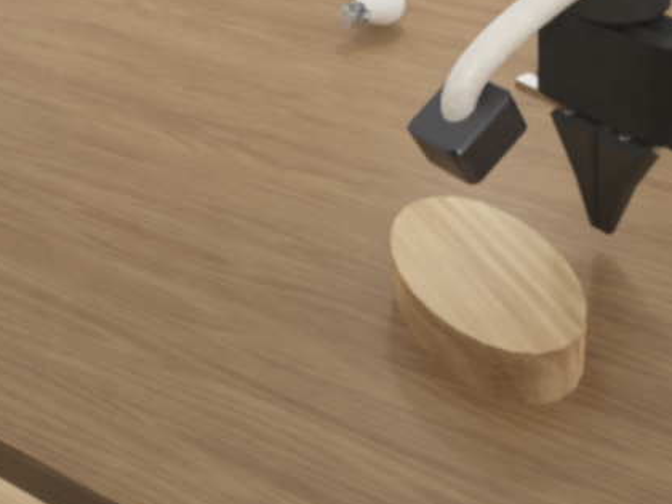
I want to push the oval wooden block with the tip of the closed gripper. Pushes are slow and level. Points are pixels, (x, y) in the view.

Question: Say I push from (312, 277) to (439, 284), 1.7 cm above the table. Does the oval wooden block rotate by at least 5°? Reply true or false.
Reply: false
